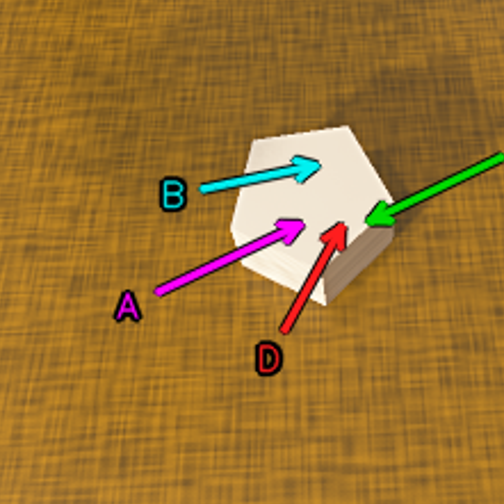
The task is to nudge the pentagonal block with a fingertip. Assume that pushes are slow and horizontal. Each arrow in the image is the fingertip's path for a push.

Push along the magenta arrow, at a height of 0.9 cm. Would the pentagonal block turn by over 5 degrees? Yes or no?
No
